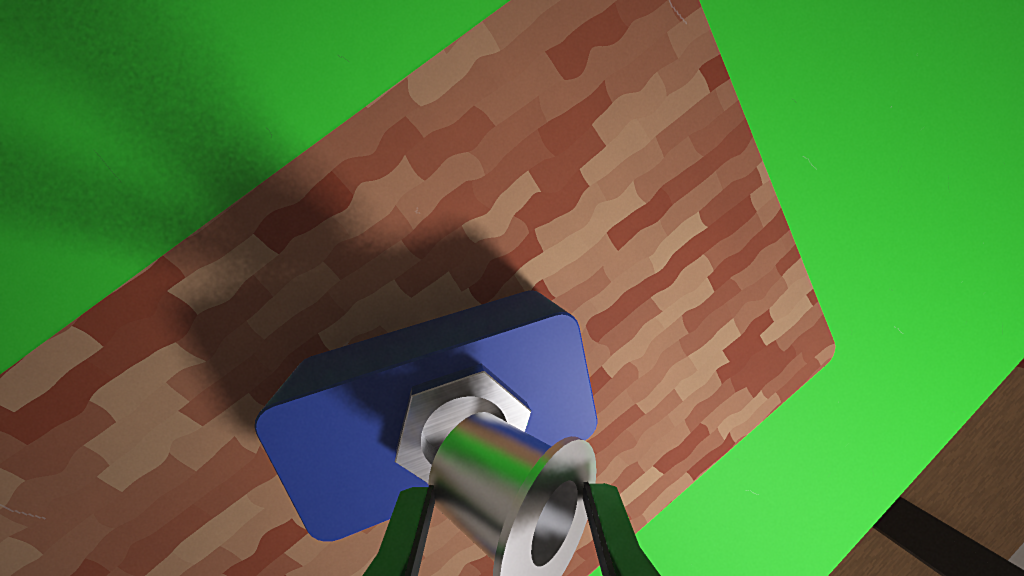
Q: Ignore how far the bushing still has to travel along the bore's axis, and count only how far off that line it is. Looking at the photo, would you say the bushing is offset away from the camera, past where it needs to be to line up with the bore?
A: No
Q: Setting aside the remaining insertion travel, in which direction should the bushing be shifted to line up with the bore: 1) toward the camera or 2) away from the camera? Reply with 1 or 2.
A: 2
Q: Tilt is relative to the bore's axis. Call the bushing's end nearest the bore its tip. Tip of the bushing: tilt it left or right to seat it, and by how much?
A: Right by 34°
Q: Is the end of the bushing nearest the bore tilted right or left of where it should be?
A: left
